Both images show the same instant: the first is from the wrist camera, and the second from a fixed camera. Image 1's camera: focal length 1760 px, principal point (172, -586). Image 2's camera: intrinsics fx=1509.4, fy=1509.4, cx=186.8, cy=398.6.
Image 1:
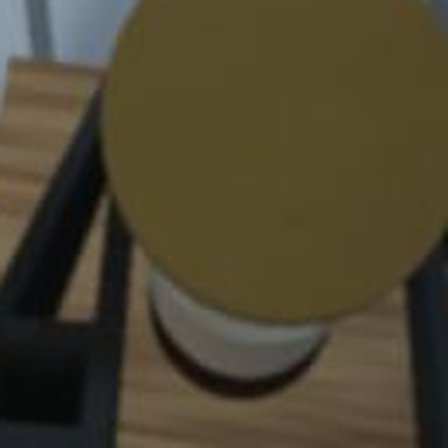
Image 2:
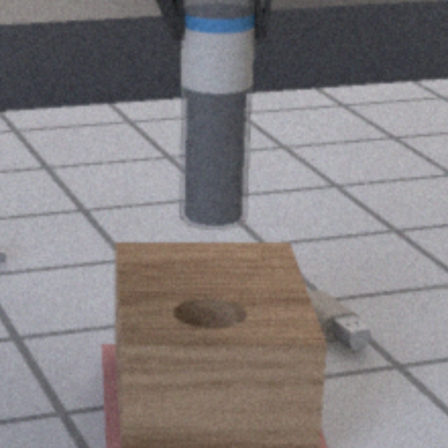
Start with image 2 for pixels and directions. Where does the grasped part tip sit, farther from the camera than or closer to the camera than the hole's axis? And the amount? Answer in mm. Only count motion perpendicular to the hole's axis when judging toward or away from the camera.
1 mm farther
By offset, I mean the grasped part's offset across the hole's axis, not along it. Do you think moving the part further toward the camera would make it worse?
No
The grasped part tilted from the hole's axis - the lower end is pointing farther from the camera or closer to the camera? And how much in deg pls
0.1° farther
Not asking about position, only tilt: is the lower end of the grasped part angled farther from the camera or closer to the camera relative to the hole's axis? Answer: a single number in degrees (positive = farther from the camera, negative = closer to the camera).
0.1
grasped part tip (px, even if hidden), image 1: (245, 269)
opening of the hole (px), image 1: (240, 293)
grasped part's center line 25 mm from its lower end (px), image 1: (254, 234)
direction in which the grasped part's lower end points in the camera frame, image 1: [0.00, 0.53, 0.85]
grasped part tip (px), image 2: (213, 219)
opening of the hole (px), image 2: (210, 313)
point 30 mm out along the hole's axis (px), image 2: (213, 216)
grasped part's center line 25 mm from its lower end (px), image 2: (215, 134)
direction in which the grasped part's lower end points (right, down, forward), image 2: [-0.02, 0.89, 0.45]
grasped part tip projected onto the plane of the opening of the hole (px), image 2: (209, 312)
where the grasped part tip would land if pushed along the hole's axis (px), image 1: (240, 300)
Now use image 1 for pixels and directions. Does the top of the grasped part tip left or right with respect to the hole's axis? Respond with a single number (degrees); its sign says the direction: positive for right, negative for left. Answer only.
0.6
